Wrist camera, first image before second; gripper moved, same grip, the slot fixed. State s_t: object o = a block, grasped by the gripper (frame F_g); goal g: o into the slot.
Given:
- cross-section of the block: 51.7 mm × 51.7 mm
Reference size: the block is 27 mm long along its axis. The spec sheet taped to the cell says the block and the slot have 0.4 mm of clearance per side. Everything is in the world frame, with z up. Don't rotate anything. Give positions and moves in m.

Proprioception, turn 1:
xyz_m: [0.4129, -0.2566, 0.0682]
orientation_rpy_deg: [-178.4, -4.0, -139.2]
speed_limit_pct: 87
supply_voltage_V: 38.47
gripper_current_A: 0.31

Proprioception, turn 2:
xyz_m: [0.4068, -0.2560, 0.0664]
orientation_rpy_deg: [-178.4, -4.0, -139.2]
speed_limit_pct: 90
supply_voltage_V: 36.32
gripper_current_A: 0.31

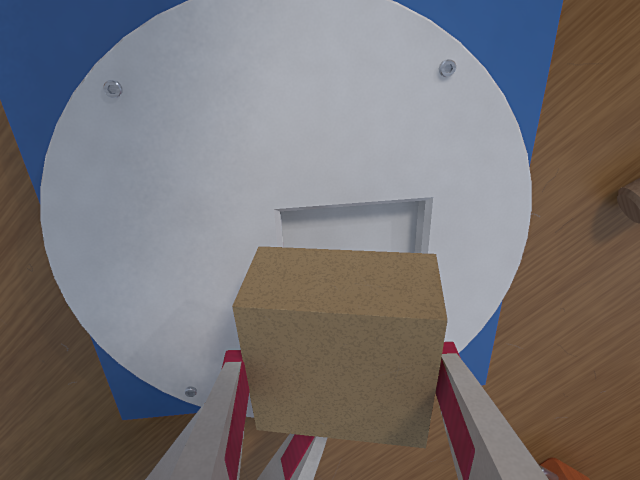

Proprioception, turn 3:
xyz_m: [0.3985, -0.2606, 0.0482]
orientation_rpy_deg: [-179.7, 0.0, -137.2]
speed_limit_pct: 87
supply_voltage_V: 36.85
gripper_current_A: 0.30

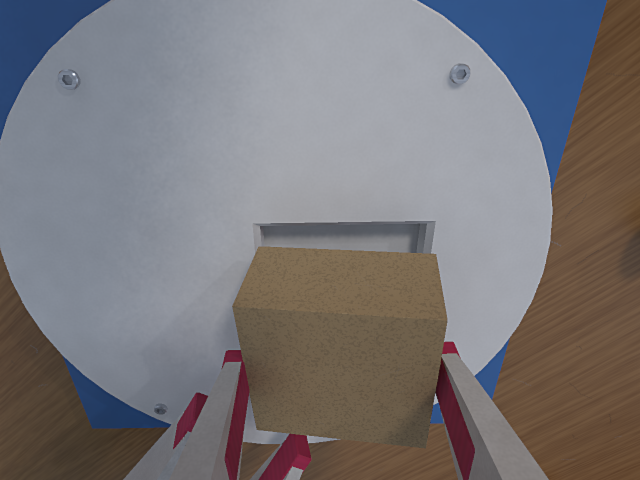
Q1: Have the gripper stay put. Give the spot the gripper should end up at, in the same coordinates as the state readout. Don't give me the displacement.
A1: [0.3985, -0.2606, 0.0482]
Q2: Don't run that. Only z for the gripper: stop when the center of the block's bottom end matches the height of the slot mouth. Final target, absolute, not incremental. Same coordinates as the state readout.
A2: [0.3985, -0.2606, 0.0394]
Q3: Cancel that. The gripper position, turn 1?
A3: [0.4129, -0.2566, 0.0682]
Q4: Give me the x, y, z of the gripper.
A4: [0.3985, -0.2606, 0.0482]
